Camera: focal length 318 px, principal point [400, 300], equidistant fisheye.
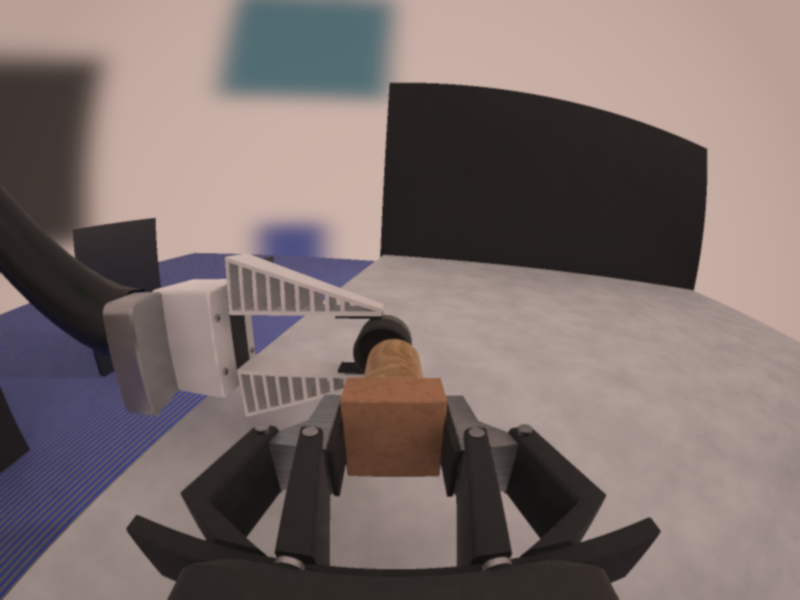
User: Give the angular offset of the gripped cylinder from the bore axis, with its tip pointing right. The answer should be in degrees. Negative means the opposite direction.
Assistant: -3
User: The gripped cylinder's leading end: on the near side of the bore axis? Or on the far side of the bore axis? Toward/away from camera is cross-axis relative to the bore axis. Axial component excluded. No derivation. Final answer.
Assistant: Far side
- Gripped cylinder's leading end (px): [393, 364]
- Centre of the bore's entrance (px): [382, 354]
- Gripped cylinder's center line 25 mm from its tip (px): [393, 387]
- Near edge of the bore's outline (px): [386, 329]
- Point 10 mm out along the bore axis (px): [380, 361]
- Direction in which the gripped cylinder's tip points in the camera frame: [-0.02, -0.22, 0.98]
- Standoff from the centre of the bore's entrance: 8 mm
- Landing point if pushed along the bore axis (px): [394, 358]
